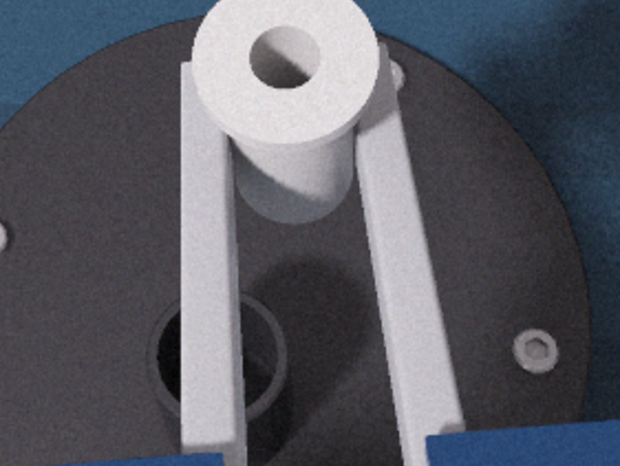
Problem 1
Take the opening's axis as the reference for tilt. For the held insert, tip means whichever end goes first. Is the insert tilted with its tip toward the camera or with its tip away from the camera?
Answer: It's tilted 2° with its tip away from the camera.
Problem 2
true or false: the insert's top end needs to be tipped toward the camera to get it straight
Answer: false
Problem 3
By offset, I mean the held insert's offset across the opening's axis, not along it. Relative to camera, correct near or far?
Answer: Near
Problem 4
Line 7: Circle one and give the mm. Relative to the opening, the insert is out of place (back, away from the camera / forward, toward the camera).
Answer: Back, away from the camera, 5 mm
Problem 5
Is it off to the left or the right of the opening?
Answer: right
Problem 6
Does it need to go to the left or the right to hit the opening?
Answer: left
